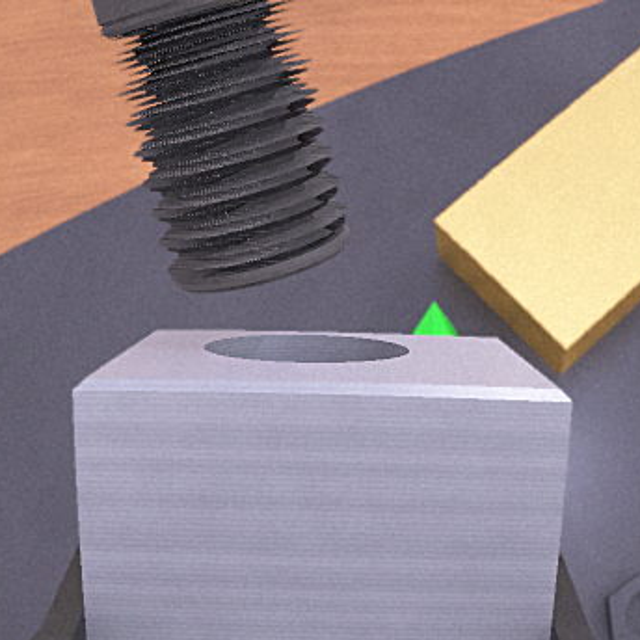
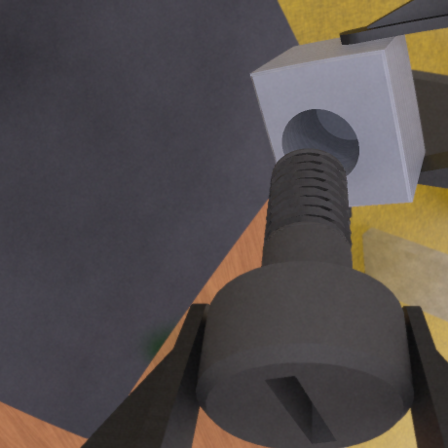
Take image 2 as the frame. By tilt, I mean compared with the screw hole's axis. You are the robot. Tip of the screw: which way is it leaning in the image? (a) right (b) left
b

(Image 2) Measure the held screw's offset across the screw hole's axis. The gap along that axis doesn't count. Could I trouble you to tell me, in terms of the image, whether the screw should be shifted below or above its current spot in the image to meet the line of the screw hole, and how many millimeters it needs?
Above, 5.1 mm

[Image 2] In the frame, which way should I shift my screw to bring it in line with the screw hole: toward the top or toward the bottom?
top

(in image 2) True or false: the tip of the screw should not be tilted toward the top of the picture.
True

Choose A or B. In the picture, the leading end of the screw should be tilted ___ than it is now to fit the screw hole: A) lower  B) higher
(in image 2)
A

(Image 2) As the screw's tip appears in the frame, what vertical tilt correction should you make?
Tip tilted down
